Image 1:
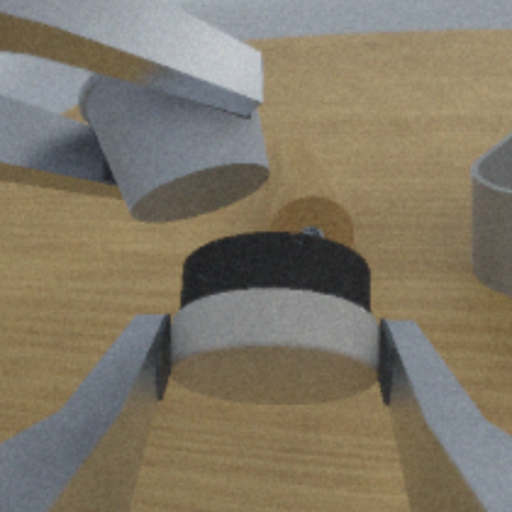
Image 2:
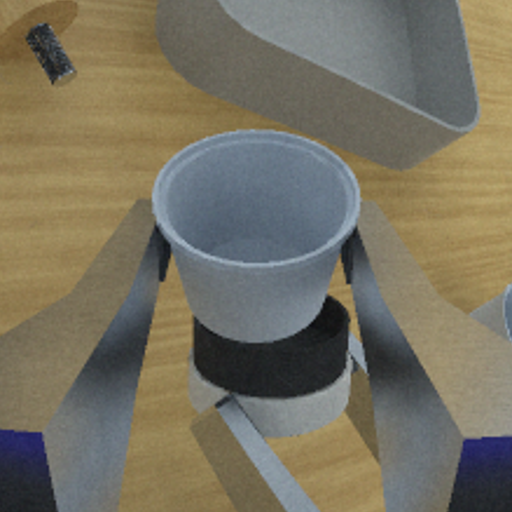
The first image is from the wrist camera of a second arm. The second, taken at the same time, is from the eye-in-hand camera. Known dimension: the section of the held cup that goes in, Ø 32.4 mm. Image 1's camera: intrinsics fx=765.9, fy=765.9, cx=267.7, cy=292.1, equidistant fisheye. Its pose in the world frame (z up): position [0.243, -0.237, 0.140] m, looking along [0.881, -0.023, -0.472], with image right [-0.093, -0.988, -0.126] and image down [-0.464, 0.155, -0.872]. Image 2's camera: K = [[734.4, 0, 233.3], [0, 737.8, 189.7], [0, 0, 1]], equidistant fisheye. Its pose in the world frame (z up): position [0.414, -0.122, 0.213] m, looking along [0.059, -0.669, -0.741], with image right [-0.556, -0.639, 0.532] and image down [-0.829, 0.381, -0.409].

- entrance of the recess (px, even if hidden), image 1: [276, 274]
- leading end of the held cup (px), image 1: [200, 194]
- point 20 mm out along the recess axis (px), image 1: [278, 196]
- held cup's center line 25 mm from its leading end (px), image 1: [170, 97]
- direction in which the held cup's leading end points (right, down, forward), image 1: [0.30, 0.94, -0.15]
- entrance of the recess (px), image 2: [271, 314]
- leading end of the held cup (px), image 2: [255, 287]
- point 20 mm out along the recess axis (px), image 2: [274, 243]
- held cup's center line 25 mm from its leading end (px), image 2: [256, 205]
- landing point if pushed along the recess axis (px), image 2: [253, 347]
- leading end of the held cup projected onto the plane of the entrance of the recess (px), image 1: [196, 259]

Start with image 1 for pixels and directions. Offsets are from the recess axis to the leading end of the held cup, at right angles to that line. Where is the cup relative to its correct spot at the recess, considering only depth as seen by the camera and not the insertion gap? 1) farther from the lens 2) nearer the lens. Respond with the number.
2

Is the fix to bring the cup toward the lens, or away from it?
Away from the lens, 5.9 mm.

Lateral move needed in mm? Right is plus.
17.5 mm

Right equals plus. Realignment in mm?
17.5 mm

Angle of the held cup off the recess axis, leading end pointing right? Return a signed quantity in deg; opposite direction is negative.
20

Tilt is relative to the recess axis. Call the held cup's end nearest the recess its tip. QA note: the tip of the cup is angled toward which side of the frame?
Right

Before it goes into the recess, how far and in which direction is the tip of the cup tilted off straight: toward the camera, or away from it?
13° away from the camera

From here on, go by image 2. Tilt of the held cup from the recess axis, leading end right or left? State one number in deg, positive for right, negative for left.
0
